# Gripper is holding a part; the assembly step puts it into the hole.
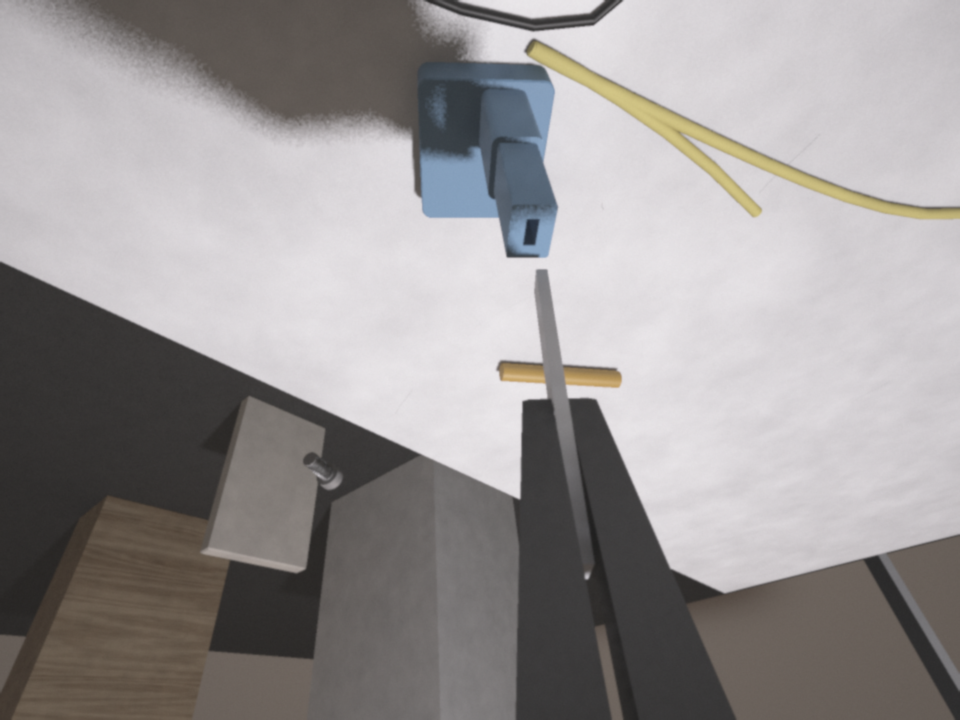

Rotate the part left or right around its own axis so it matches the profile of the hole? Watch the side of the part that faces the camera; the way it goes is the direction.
Right
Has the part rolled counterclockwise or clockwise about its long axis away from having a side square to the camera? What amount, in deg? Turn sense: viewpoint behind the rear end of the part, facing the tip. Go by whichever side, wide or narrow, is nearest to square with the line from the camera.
10° clockwise
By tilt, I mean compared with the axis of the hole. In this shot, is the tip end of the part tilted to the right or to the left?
It's tilted to the right.
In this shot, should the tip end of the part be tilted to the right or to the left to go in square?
It should be tilted to the left.
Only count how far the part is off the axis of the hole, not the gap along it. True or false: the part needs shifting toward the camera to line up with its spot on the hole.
True
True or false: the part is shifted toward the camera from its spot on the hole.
False
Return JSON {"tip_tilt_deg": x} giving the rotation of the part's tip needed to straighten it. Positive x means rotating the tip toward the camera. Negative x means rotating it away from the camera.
{"tip_tilt_deg": 2}
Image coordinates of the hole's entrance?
(531, 232)
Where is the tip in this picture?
(540, 280)
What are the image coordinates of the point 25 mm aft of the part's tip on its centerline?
(549, 342)
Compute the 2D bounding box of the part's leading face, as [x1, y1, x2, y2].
[533, 268, 547, 291]
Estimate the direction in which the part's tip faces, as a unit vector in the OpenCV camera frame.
[-0.01, -0.76, 0.65]
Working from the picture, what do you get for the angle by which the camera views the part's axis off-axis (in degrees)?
41
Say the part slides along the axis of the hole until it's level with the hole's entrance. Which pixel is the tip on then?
(537, 266)
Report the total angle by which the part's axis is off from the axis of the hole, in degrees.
4
